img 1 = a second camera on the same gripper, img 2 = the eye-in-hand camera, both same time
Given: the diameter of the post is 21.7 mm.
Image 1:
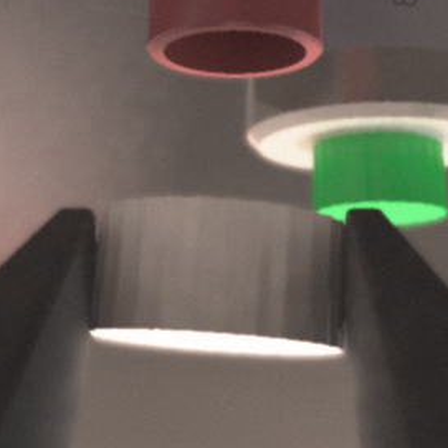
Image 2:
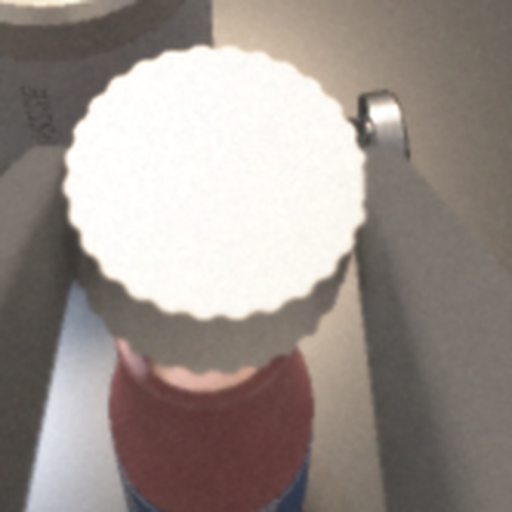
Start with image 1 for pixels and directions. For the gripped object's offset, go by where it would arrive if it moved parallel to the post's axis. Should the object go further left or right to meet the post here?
right

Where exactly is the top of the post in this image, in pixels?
(235, 53)

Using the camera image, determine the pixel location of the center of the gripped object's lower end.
(224, 220)

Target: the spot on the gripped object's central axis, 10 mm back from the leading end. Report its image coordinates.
(217, 309)

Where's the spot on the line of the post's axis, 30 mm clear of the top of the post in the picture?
(233, 304)

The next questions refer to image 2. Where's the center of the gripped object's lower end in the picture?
(211, 236)

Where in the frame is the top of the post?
(205, 313)

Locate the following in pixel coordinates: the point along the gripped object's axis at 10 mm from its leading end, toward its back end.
(215, 190)

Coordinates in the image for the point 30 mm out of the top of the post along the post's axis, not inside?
(197, 188)

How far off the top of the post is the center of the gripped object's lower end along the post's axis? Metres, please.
0.0206 m

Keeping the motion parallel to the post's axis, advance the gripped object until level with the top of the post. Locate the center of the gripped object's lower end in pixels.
(215, 317)

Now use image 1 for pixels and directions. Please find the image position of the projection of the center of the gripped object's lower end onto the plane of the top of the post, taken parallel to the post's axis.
(226, 52)
